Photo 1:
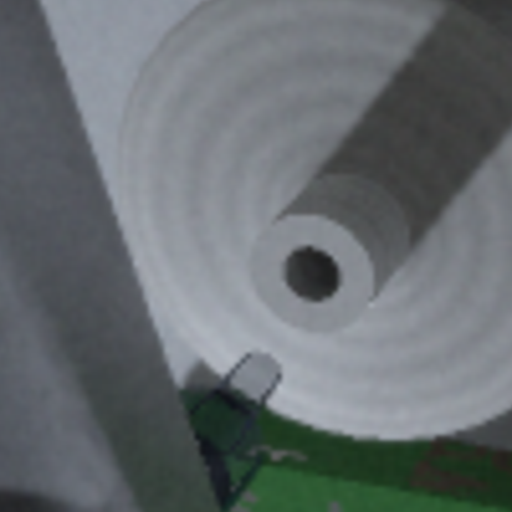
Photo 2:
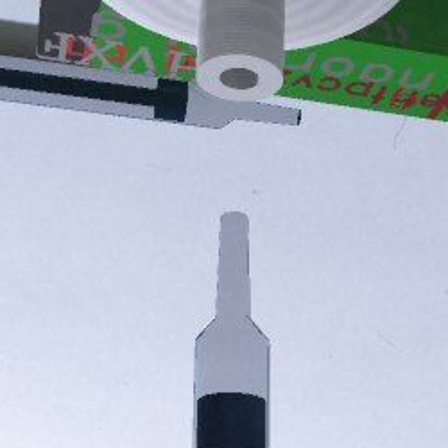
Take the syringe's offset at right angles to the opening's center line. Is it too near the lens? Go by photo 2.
No
